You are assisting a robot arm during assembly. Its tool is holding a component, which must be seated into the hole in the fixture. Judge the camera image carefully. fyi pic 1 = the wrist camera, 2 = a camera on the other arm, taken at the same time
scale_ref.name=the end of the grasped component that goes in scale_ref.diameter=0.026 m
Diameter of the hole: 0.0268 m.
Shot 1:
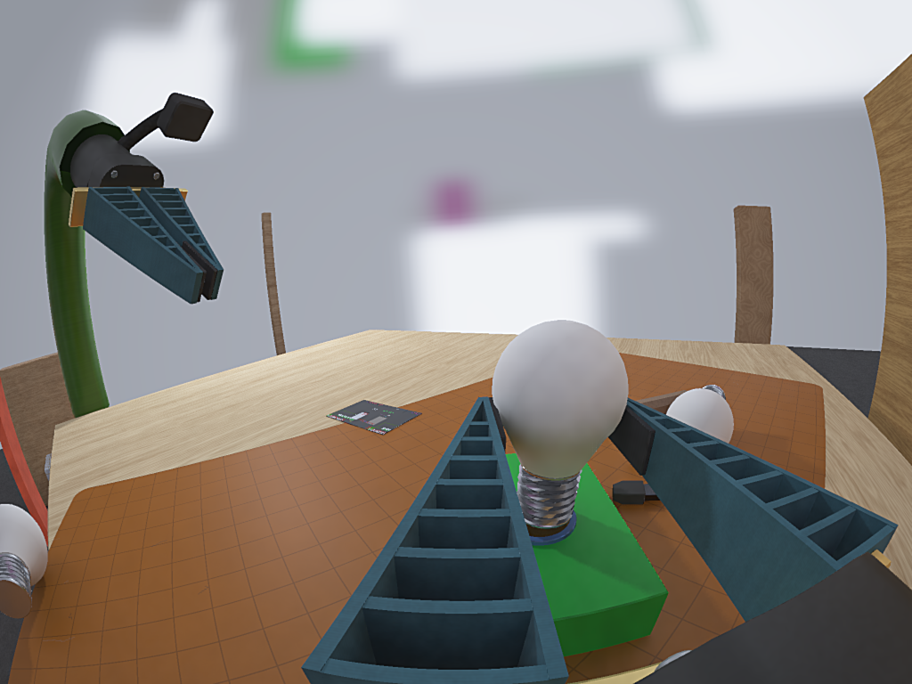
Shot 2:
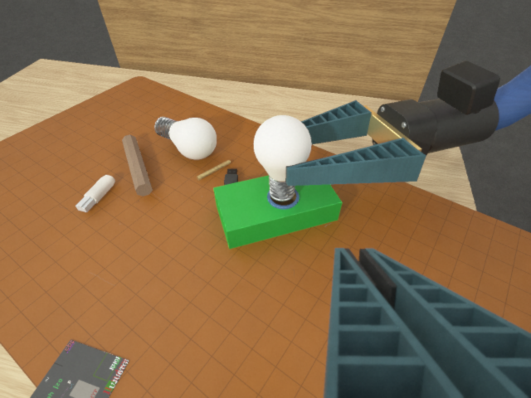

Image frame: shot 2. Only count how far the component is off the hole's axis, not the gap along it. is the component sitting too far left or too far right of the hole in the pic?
too far left
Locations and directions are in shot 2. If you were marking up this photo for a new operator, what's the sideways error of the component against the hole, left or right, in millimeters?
Left, 1.3 mm
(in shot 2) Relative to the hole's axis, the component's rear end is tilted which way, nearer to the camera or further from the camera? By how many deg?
further, 5°
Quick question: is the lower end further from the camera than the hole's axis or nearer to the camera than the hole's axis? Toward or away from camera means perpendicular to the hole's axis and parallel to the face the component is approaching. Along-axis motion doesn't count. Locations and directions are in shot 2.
further
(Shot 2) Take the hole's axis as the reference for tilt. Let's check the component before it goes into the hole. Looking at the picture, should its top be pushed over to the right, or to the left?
Right
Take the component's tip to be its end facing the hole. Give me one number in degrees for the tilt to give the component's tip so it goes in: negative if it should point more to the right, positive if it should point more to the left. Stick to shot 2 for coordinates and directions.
+2°
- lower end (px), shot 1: [543, 511]
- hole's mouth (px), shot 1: [539, 517]
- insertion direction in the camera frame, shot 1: [0.08, 0.98, 0.20]
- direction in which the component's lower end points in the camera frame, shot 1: [-0.02, 0.98, 0.20]
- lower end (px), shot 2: [282, 193]
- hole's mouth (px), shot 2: [283, 195]
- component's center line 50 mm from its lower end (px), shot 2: [282, 151]
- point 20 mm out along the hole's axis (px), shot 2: [284, 181]
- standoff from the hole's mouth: 2.3 mm
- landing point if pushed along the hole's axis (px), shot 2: [282, 194]
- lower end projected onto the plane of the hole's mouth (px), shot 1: [543, 515]
